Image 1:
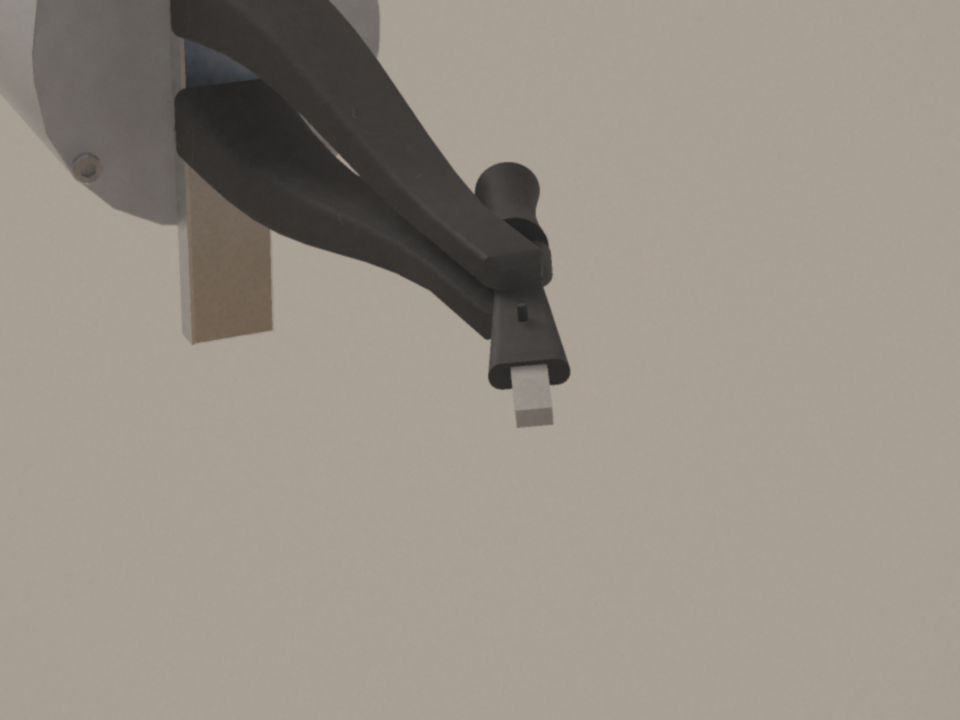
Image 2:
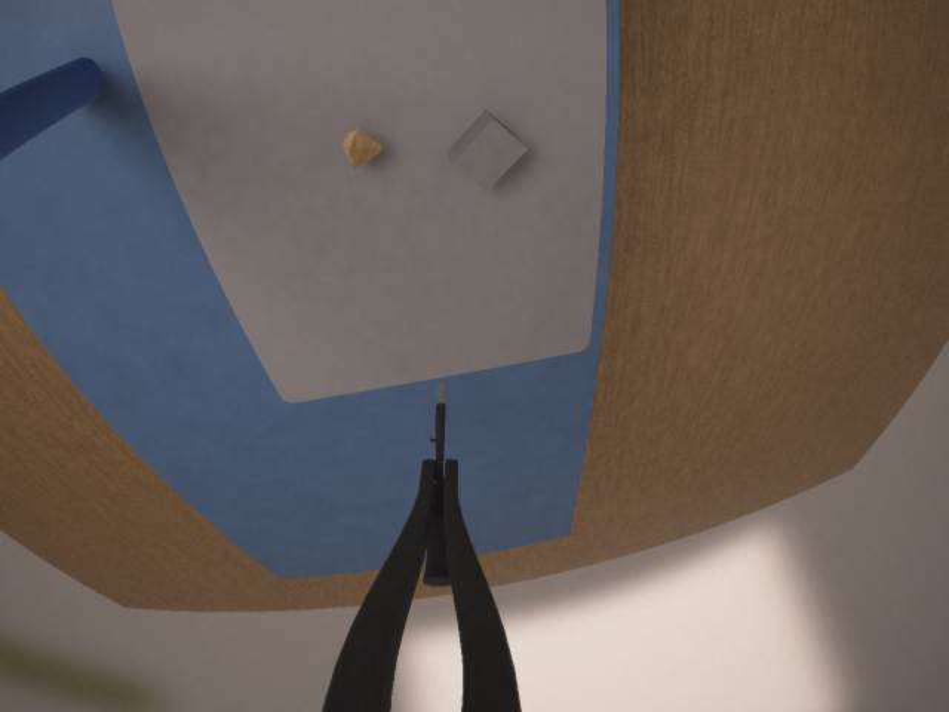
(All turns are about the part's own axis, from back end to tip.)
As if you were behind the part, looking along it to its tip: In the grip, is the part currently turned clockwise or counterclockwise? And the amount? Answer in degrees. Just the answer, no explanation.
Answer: clockwise, 6°
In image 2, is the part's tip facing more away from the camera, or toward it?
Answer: away
